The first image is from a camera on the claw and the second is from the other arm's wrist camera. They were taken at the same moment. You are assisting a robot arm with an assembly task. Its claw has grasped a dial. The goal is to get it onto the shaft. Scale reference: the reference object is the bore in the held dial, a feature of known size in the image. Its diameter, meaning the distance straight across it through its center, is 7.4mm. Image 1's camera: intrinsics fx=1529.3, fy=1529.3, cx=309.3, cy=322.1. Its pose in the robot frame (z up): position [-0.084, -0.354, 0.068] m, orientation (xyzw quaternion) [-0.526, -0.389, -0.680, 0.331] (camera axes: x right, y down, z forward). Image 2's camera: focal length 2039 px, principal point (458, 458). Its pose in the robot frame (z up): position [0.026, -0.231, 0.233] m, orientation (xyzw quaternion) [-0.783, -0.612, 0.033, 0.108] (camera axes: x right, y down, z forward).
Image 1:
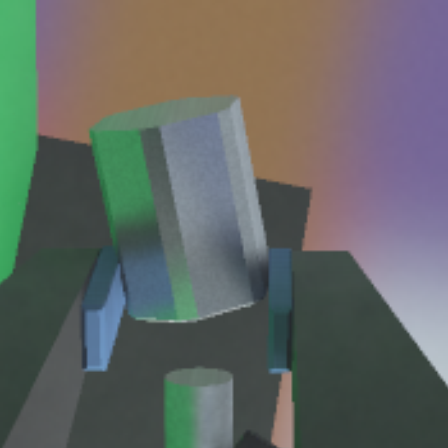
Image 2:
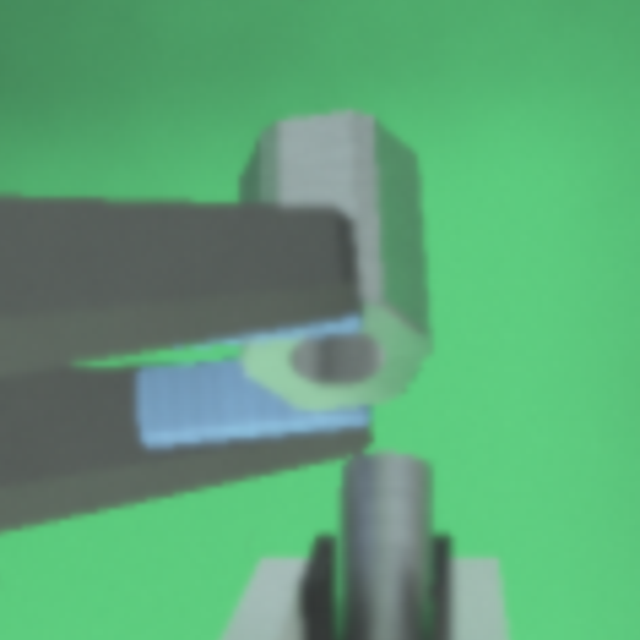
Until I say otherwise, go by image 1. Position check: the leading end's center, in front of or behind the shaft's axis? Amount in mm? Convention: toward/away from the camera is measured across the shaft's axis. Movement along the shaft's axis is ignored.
4 mm in front

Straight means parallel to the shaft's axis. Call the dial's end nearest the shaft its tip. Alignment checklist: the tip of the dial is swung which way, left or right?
right

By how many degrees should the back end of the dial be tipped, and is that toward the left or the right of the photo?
10.9°, toward the right.

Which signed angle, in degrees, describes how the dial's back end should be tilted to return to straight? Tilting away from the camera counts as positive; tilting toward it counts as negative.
+3.2°

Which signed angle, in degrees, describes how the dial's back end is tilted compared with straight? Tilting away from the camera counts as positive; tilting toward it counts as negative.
-3.2°
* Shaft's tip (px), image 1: (199, 376)
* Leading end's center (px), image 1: (202, 299)
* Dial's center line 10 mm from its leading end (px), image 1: (182, 203)
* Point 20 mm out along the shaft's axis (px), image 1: (199, 186)
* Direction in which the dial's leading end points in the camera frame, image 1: [0.17, 0.94, 0.30]
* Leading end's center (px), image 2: (337, 358)
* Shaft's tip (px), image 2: (387, 470)
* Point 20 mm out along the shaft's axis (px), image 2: (390, 239)
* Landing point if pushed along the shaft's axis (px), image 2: (334, 468)
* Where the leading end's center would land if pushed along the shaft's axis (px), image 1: (202, 387)
